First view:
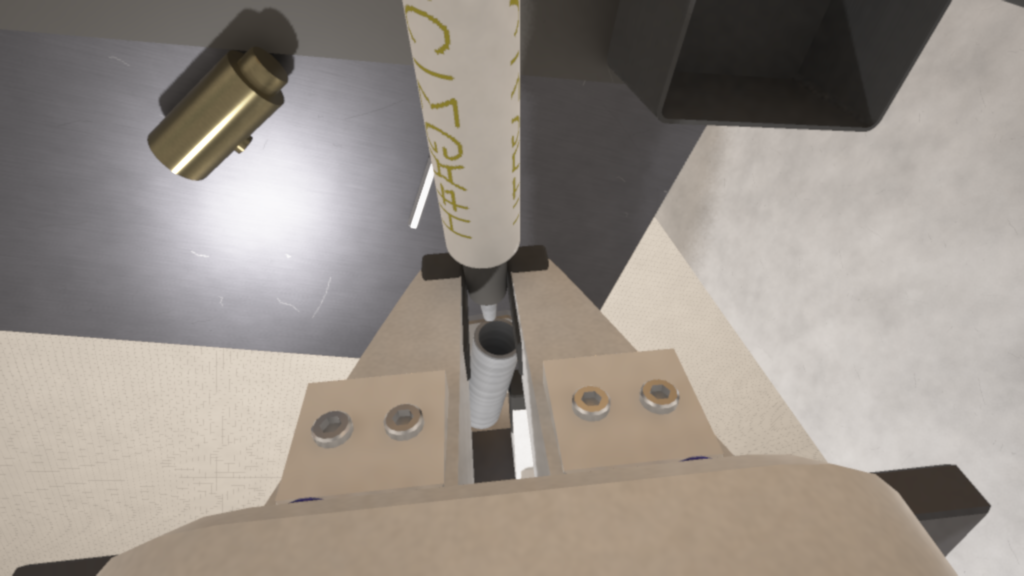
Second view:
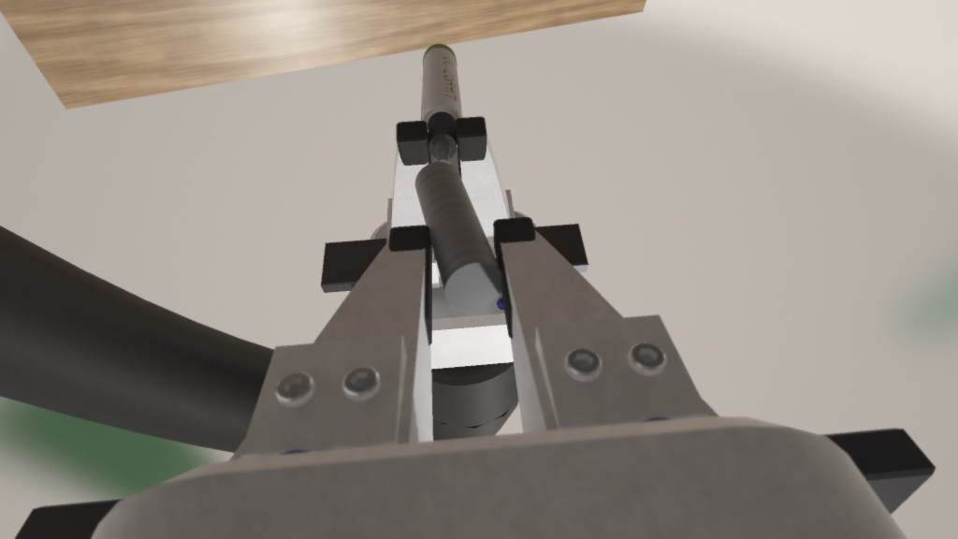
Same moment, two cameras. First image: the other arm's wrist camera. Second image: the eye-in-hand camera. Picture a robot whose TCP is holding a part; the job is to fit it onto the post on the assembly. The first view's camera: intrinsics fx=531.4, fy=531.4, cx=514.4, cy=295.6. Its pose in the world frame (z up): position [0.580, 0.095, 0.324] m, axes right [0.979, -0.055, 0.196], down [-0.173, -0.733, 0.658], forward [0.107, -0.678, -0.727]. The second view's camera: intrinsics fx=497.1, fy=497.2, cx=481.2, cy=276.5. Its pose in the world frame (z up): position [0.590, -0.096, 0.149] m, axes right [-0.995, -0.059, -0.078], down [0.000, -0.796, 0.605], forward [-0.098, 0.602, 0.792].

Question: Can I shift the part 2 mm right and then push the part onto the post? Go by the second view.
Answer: No. Swing the part's tail end 9° left, pivoting on its leading end. Then make that move, and slide it straight on.
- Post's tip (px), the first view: (489, 316)
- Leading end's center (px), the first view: (498, 337)
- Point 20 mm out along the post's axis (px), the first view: (493, 357)
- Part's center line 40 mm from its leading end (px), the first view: (481, 407)
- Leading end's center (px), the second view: (437, 182)
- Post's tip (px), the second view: (443, 163)
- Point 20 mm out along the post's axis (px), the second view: (444, 201)
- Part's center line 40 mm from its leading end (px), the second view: (472, 280)
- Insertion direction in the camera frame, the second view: [-0.08, -0.63, 0.77]
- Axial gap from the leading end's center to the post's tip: 10 mm
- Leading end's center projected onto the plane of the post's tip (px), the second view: (437, 165)
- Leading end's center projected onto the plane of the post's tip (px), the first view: (497, 316)

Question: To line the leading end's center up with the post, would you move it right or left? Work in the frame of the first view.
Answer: Left

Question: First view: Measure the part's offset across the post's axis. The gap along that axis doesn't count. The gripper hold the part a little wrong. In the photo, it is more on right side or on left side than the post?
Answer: Right side
